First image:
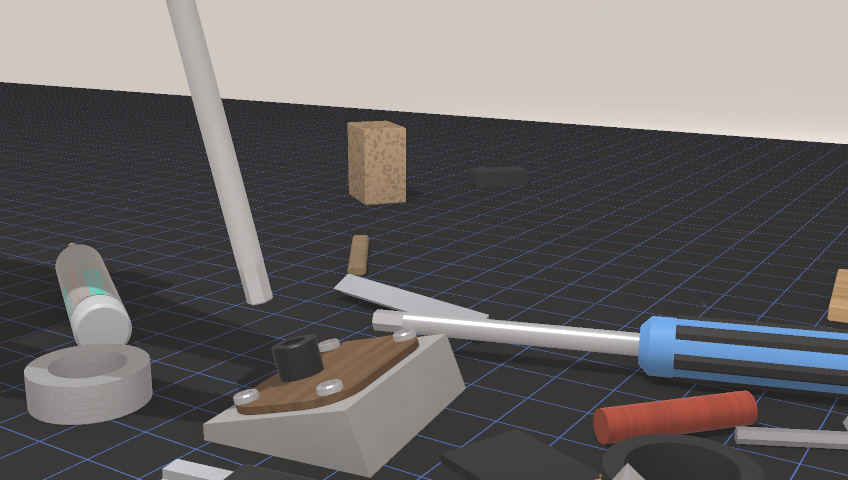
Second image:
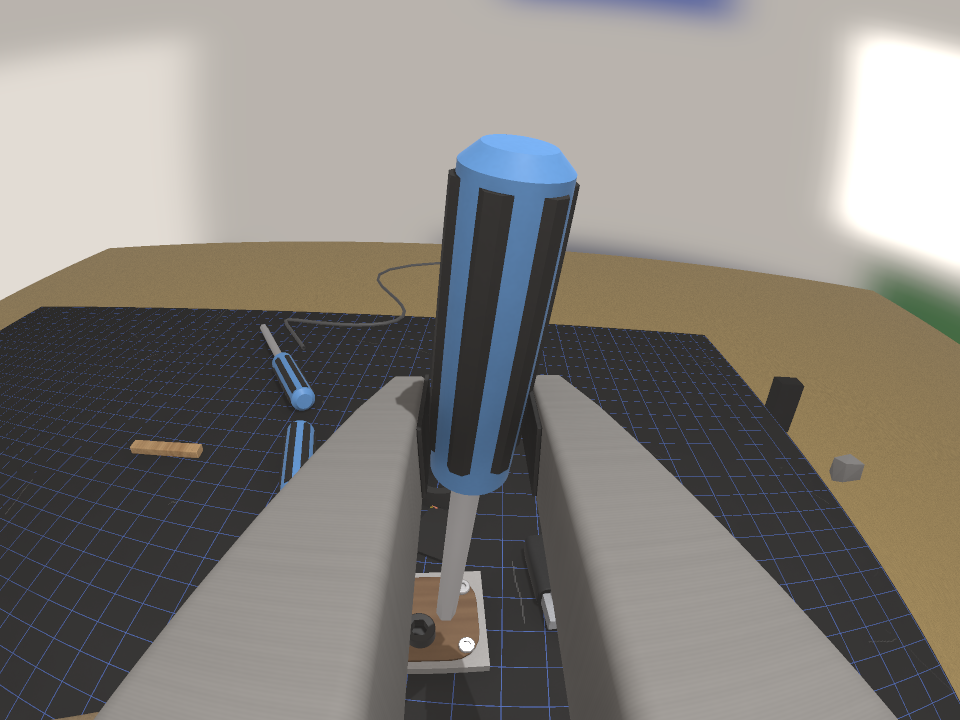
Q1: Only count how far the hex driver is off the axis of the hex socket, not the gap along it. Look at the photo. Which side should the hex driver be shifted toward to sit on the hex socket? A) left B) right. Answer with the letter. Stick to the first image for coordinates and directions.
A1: B

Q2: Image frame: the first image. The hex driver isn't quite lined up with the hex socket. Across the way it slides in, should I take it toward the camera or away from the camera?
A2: away

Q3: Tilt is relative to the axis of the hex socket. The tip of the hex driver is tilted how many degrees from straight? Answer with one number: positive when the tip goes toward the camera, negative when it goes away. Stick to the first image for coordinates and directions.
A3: -4°

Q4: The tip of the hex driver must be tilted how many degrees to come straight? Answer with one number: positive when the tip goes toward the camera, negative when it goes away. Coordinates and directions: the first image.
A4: +4°
